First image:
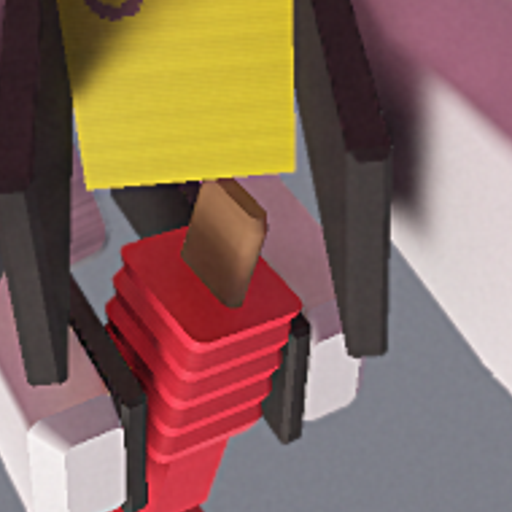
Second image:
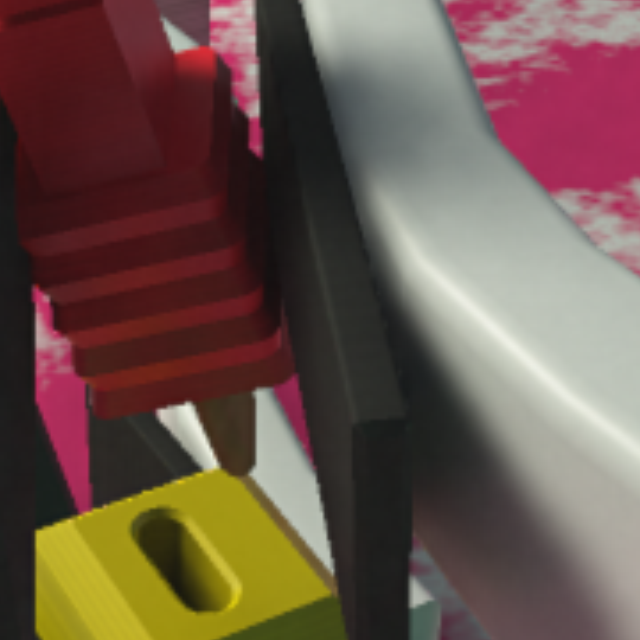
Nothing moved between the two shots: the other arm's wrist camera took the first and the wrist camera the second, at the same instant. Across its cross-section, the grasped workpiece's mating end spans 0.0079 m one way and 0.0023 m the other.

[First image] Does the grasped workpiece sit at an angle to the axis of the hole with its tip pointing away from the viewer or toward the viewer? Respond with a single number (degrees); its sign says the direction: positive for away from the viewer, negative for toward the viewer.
+7
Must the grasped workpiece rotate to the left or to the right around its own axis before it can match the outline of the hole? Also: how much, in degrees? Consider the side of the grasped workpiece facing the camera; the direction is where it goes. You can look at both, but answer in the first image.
Left, 31°
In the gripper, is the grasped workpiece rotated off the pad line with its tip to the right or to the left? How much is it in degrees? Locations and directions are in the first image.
Right, 14°
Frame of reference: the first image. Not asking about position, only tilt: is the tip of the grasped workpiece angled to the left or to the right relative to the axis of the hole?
Right
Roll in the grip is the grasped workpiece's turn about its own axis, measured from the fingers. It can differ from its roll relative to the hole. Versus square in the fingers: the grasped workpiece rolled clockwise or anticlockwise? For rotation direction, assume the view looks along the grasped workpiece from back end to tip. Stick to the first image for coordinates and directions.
Clockwise
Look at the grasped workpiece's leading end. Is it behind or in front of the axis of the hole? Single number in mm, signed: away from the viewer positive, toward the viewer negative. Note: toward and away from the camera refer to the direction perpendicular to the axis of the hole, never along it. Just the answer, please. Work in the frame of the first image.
-1
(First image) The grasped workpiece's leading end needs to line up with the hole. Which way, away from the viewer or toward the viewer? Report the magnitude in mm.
Away, 1 mm
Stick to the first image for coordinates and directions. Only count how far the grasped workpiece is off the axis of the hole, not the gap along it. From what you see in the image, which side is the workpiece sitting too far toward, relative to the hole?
The right
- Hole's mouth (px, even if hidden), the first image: [175, 125]
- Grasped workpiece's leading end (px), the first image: [238, 193]
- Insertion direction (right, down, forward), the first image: [-0.07, -0.79, -0.61]
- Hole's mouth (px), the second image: [184, 559]
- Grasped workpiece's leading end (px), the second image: [241, 438]
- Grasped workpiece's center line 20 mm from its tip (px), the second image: [140, 190]
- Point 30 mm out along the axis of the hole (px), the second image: [196, 156]
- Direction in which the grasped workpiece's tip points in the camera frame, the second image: [0.31, 0.75, 0.58]
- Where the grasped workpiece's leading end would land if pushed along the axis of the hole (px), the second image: [237, 519]
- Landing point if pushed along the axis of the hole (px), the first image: [234, 133]
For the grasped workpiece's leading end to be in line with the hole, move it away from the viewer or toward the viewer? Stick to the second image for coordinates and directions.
Toward
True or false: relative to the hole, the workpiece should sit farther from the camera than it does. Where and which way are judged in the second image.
False
